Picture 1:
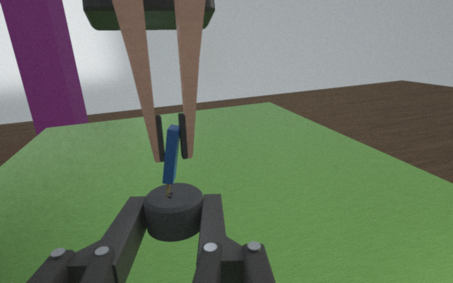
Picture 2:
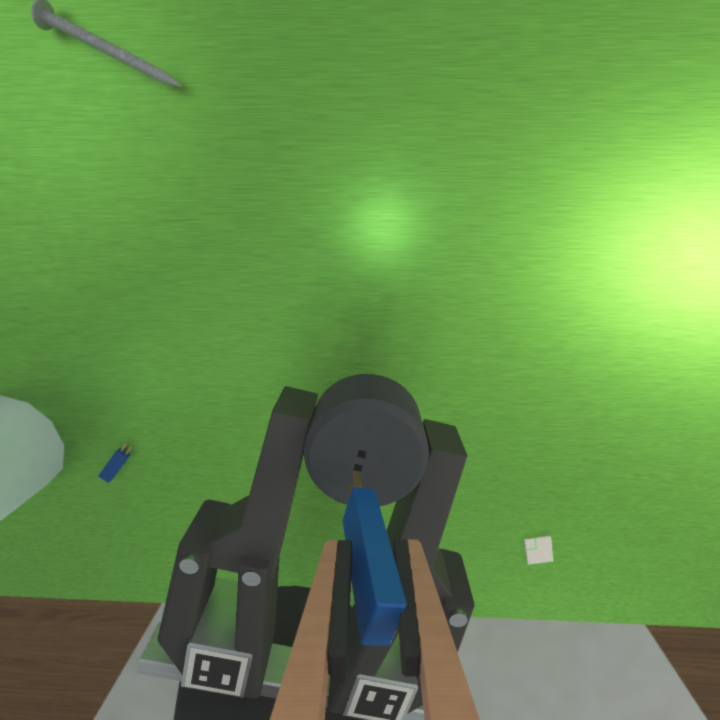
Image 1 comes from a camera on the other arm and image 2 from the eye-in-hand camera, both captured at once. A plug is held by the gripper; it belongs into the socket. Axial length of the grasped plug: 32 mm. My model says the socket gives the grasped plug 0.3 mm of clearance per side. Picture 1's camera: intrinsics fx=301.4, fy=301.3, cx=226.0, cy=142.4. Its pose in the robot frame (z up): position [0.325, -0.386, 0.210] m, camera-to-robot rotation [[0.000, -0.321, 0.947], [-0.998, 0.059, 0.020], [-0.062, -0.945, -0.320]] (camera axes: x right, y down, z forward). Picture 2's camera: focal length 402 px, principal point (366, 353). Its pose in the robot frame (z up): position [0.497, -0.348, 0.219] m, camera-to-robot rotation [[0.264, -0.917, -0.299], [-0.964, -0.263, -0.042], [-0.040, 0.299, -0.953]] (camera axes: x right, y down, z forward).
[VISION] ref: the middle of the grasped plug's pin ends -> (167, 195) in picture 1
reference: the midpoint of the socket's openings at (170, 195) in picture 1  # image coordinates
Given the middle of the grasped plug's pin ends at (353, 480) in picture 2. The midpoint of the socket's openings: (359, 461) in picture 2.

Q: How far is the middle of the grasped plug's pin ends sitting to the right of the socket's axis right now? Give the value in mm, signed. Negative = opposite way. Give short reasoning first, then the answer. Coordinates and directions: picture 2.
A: Tip at (353, 480), socket at (359, 461)
Gap along the axis ≈ 2.0 mm
Pushed straight in, it lands at (353, 474)
Its miss has a component of 5.1 px left
Scale that way ≈ 4.63 px/mm
Offset = 5.1 / 4.63 = 1.1 mm
Final answer: -1.1
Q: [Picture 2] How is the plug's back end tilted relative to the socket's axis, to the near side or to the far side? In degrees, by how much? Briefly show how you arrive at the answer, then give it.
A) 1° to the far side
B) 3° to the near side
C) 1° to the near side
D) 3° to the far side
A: If it were straight, the plug would be seen about 36° from end-on
It's seen about 39° from end-on
Its back end leans 39 - 36 = 3° to the far side, so its tip points to the near side
Final answer: D
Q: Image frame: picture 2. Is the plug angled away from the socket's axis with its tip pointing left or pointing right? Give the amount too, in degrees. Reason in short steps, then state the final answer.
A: Tip at (353, 480)
30 mm back along its center line: (381, 613)
If it were straight, that would be at (345, 609)
The difference has a component of 36.0 px right
At about 7.01 px/mm, that's 36.0 / 7.01 = 5.1 mm
Its back end leans asin(5.1 / 30) = 10° that way, so its tip points left
Final answer: 10° left
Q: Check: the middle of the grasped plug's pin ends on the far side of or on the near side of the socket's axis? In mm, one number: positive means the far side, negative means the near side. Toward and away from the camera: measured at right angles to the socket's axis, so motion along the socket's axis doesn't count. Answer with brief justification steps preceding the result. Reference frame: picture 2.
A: Picture 2: tip at (353, 480), socket at (359, 461)
Picture 1: tip at (167, 195), socket at (170, 195)
Let g be the gap along the axis, d the offset away from picture 2's camera, and s the offset to the right in picture 2
s ≈ -1.1 mm
In picture 2 it looks 3.8 mm out along the axis: 0.55 g + 0.84 d + 0.01 s = 3.8
In picture 1 it looks 0.2 mm out along the axis: 0.88 g - 0.47 d = 0.2
Solving: g = 2.0 mm, d = 3.3 mm
Final answer: +3.3
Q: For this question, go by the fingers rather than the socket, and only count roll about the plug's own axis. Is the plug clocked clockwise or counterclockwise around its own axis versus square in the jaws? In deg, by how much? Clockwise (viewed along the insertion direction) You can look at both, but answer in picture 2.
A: 17° clockwise
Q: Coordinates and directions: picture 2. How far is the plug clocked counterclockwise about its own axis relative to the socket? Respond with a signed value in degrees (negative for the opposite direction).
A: -1
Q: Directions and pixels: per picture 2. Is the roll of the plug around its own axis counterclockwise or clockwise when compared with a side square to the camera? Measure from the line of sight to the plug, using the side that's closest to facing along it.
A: clockwise
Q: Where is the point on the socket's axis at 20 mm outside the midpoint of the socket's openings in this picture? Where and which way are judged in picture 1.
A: (166, 154)
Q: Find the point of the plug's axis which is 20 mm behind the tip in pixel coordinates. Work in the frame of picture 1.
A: (171, 153)
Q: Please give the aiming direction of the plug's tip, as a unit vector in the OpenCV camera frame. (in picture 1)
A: [-0.15, 0.94, 0.31]
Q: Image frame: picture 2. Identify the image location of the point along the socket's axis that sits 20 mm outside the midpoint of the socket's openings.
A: (356, 529)
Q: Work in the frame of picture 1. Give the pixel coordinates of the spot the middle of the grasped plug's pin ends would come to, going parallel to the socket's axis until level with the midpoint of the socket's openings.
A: (168, 199)
